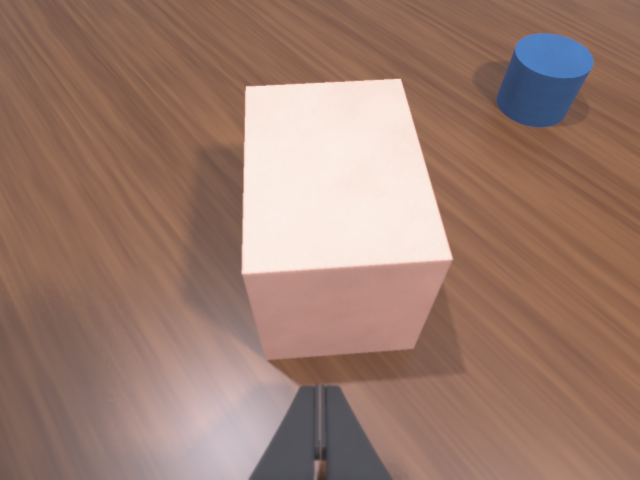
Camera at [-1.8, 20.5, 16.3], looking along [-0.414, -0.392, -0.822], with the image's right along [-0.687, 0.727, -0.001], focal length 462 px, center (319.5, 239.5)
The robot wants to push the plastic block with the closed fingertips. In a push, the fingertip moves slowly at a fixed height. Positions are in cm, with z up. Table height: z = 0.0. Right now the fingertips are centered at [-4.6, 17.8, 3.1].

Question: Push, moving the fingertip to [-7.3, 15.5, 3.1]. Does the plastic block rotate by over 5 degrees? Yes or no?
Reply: No

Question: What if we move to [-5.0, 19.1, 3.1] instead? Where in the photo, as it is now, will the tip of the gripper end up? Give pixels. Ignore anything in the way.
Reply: [363, 412]

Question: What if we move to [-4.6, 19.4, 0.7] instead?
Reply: [356, 448]
